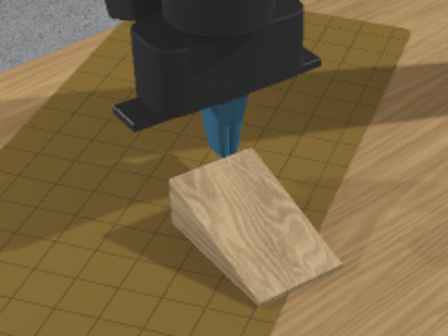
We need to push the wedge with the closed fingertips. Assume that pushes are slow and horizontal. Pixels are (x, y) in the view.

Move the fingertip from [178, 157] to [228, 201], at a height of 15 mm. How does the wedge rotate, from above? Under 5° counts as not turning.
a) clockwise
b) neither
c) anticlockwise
b
